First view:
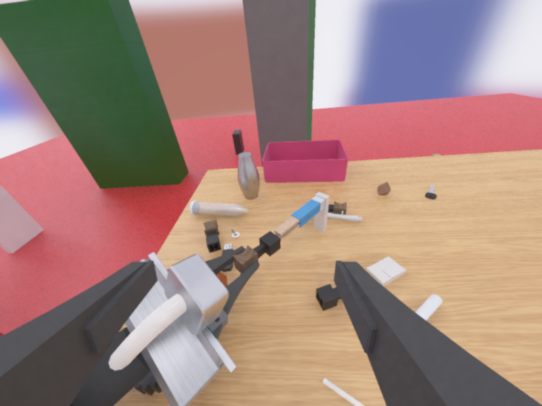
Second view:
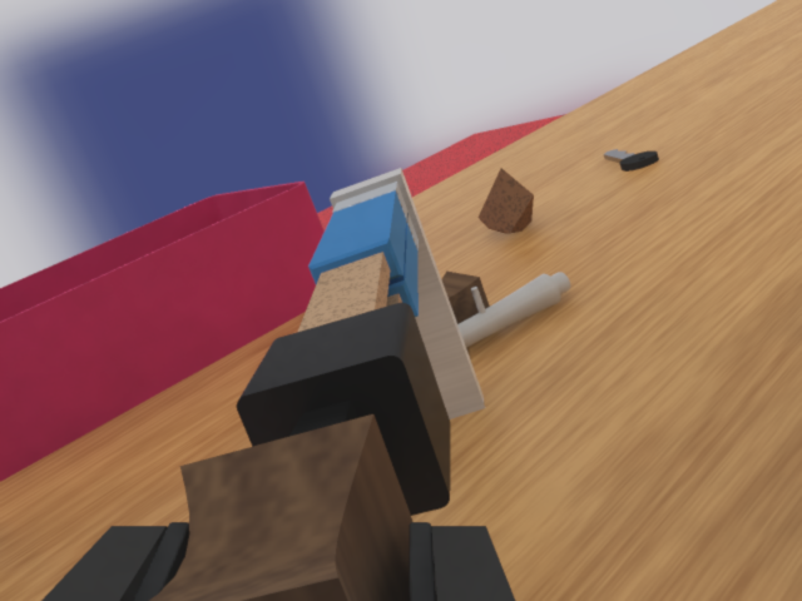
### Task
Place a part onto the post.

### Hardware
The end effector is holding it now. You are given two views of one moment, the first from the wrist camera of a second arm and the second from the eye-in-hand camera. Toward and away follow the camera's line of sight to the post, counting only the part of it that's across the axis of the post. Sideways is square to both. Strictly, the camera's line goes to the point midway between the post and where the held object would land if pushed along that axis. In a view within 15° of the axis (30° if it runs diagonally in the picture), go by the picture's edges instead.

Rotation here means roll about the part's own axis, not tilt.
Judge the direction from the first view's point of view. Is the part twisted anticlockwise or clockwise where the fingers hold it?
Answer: anticlockwise
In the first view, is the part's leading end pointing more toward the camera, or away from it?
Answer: away
